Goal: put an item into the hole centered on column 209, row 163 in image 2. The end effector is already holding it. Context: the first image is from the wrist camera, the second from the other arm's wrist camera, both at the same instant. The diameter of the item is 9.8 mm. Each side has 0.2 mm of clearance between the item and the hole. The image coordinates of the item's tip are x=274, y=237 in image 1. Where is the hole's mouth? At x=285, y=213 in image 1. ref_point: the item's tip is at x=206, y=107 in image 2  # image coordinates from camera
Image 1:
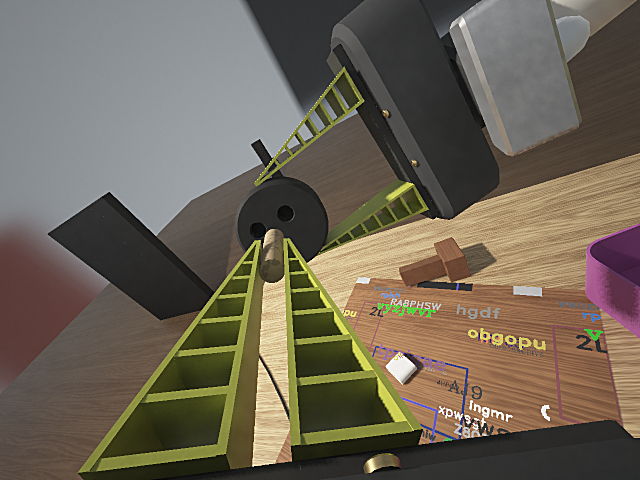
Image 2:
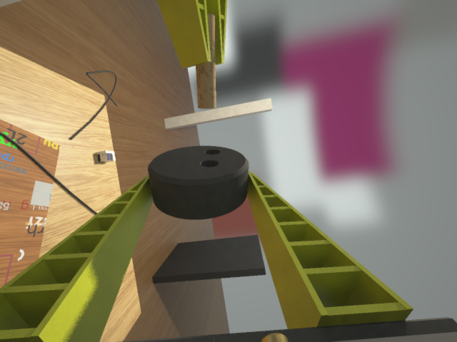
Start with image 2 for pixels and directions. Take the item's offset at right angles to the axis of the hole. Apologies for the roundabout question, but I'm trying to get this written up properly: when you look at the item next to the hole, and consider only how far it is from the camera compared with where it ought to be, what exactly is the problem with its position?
It's too far from the camera
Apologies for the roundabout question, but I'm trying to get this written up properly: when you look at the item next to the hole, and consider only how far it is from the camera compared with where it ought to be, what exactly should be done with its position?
Move it closer to the camera
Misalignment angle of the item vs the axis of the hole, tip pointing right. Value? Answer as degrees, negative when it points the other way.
0
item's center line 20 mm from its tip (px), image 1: x=273, y=252
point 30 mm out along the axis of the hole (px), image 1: x=284, y=229
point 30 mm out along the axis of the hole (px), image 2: x=207, y=107
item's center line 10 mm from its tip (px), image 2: x=206, y=87
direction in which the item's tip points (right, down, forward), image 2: [0.01, 0.90, 0.43]
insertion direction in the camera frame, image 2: [0.01, 0.92, 0.39]
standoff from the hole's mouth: 29 mm
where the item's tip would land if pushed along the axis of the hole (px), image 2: x=208, y=158
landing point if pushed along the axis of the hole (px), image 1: x=277, y=221
